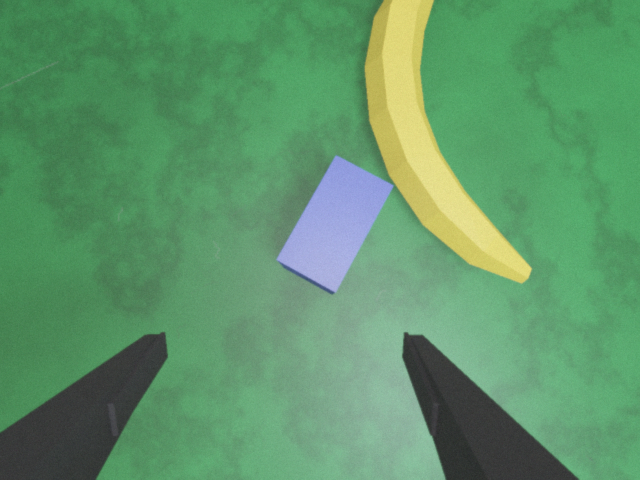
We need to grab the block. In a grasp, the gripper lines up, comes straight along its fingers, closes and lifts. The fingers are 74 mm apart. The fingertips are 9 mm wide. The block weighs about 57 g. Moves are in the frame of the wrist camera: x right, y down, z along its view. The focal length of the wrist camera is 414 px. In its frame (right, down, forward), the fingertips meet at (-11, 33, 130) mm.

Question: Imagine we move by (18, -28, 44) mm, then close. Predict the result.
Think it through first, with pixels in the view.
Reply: Open fingertips: (249, 251) and (425, 251)
Their height above the table: 46 mm
Way in: clear.
Between the pads: nothing. They close 4 mm short of it.
Answer: The fingers miss it, and close on air.
